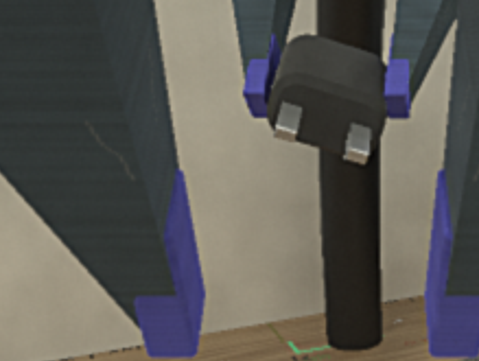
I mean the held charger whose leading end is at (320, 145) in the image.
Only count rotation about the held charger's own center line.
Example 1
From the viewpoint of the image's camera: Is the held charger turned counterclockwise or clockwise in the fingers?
Clockwise
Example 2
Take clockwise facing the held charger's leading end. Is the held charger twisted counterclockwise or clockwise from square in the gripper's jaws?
Clockwise
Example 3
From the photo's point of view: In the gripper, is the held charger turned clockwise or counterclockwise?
Clockwise
